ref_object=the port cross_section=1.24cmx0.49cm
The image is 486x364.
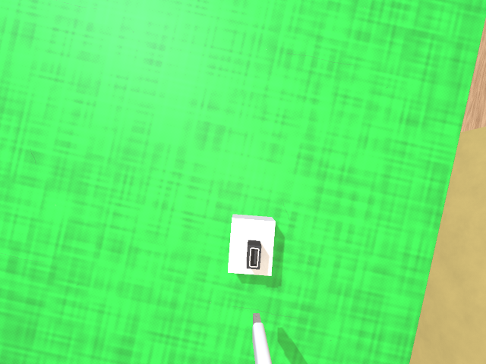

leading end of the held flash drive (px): (256, 321)
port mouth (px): (254, 257)
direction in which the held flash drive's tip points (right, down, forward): [-0.05, -0.01, 1.00]
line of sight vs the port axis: 18°
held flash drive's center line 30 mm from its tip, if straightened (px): (259, 355)
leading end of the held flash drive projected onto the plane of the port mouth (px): (255, 314)
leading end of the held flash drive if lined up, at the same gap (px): (254, 261)
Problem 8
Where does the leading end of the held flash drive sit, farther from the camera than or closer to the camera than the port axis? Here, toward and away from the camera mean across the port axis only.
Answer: farther
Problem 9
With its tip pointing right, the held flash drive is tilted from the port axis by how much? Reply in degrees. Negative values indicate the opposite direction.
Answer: -3
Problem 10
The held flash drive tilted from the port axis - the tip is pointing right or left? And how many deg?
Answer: left, 3°
